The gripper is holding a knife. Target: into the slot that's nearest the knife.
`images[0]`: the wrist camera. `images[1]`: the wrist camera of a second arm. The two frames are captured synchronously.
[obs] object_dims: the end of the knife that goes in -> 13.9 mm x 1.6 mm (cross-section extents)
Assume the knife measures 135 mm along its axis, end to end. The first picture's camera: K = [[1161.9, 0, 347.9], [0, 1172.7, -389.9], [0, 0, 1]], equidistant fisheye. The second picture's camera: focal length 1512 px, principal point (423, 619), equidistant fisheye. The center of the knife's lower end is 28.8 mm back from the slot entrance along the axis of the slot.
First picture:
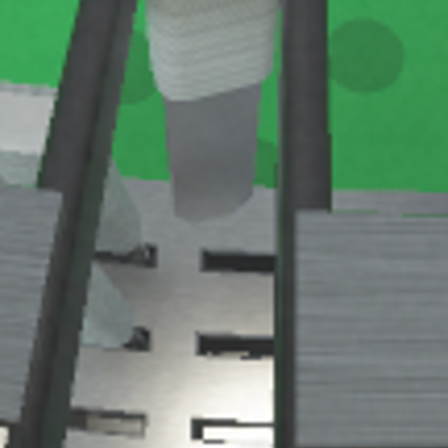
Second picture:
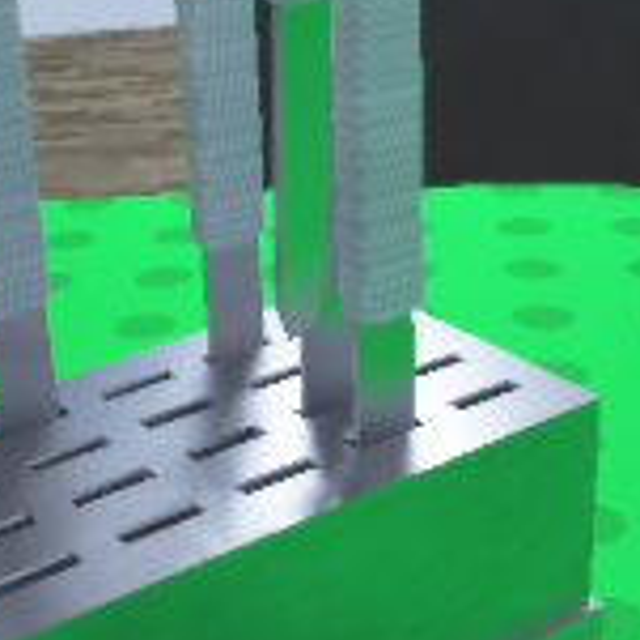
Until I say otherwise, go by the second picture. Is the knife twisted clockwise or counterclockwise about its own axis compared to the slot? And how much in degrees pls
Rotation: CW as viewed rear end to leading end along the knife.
20° counterclockwise
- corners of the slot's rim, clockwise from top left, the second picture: (236, 485), (306, 458), (317, 465), (247, 493)
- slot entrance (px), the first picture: (243, 262)
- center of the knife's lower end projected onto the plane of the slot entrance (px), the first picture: (218, 245)

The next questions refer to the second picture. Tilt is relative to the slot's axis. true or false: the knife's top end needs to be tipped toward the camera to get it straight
false
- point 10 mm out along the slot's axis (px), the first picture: (242, 253)
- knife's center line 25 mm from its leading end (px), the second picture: (301, 204)
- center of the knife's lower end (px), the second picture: (301, 331)

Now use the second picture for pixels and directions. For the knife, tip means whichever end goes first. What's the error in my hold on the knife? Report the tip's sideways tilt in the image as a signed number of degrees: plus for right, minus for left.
-2°
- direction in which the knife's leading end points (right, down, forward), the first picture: [-0.10, 0.75, 0.66]
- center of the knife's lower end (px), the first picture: (213, 216)
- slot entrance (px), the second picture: (277, 475)
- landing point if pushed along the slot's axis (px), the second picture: (309, 473)
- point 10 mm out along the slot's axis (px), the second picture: (274, 427)

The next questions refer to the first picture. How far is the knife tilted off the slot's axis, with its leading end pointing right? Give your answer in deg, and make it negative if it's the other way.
-2

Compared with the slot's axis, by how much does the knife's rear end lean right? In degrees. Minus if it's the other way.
2

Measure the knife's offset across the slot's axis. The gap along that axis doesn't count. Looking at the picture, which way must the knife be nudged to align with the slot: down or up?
Down

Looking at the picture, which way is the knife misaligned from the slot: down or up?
Up

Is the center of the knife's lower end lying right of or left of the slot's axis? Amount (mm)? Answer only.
5.0 mm left

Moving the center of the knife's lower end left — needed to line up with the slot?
no
